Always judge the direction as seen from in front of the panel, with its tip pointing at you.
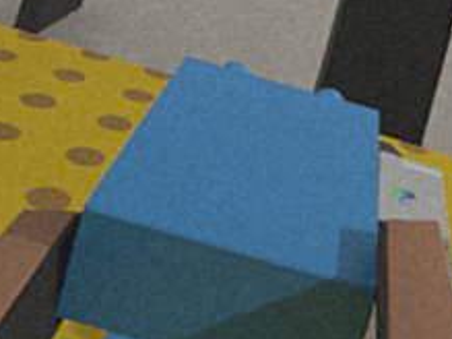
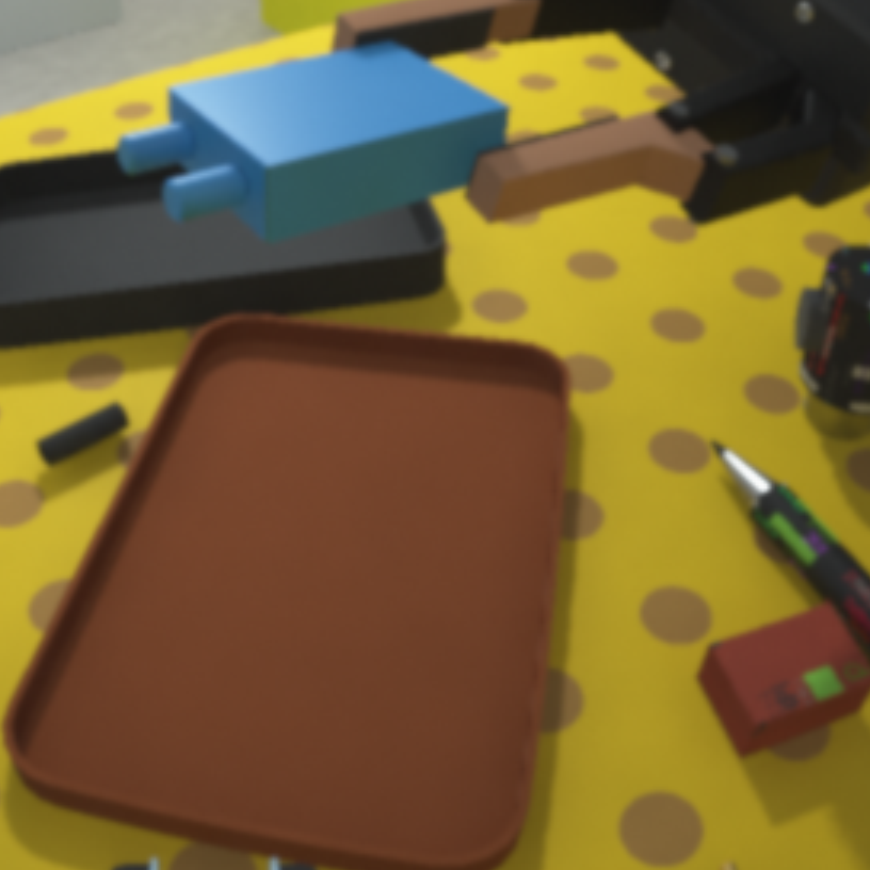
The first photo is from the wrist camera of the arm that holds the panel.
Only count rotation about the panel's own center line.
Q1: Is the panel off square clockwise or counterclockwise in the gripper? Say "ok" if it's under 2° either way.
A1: Counterclockwise
